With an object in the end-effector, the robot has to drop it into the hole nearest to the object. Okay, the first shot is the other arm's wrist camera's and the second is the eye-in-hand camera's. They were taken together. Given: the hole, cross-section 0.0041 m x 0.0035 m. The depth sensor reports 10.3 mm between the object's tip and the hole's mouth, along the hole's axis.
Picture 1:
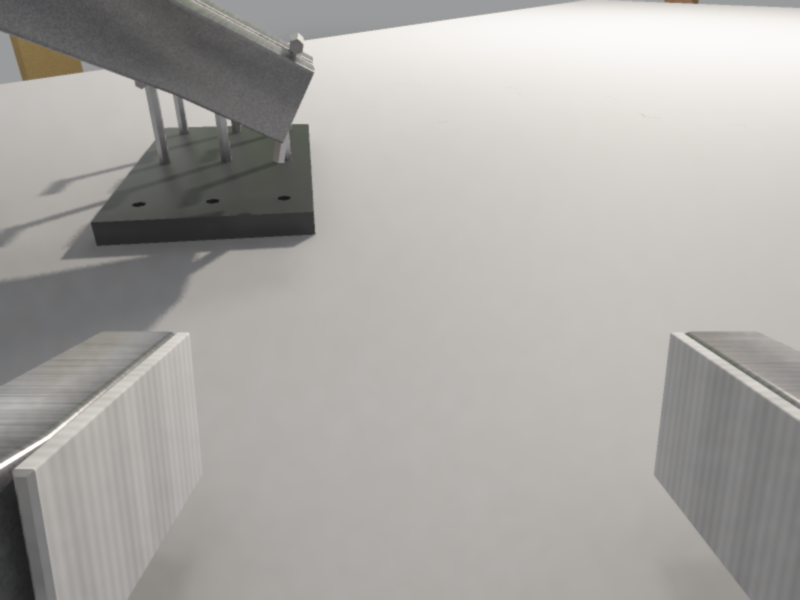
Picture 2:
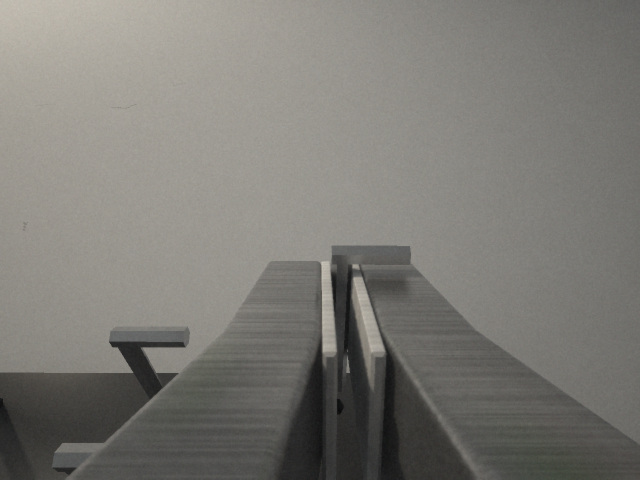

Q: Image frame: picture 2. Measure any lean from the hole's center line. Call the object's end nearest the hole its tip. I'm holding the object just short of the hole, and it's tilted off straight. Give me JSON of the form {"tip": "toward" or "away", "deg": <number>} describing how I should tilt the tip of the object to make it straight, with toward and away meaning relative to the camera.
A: {"tip": "away", "deg": 14}
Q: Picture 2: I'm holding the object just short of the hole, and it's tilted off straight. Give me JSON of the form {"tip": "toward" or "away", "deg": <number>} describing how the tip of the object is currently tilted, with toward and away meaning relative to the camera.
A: {"tip": "toward", "deg": 14}
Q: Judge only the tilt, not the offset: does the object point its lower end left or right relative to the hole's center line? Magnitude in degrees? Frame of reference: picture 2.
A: Right, 1°
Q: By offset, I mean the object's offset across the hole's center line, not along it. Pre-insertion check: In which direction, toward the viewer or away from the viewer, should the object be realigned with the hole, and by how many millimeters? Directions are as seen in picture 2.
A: Away from the viewer, 0.7 mm
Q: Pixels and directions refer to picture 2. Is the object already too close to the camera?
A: Yes
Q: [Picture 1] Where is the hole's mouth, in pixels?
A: [284, 198]
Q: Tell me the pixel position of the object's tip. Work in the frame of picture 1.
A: [278, 161]
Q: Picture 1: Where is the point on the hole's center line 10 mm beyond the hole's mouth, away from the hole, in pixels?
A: [280, 163]
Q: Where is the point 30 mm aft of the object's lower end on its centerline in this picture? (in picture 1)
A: [295, 45]
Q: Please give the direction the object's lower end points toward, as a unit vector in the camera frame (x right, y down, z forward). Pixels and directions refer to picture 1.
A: [-0.24, 0.86, 0.46]
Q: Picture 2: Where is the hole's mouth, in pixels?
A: [335, 406]
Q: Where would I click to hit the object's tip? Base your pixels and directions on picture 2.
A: [336, 386]
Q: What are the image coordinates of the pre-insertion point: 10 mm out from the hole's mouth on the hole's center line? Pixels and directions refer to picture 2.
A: [336, 384]
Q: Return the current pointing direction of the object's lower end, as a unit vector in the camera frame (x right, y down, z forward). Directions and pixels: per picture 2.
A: [-0.01, 0.87, 0.48]
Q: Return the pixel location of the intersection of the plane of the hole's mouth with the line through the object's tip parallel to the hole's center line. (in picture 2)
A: [335, 409]
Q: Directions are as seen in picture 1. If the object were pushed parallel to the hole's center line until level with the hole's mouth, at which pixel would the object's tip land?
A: [281, 198]
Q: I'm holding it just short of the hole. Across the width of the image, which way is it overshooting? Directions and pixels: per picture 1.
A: To the left.
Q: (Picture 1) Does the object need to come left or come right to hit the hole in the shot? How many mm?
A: Right, 0.7 mm
